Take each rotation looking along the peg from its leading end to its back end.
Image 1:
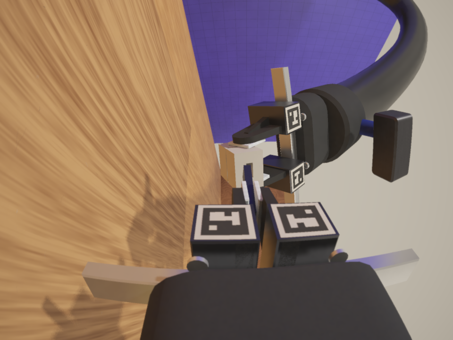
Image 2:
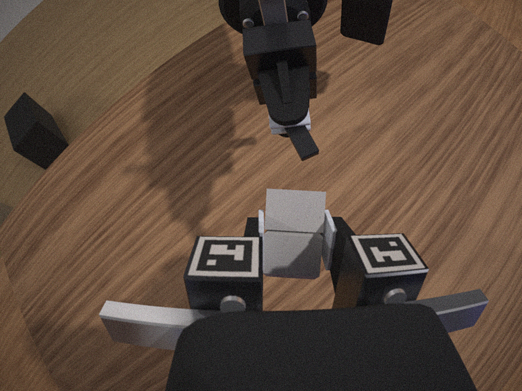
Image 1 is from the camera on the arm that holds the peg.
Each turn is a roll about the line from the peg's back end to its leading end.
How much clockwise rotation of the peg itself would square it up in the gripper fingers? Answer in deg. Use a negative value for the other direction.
0.0
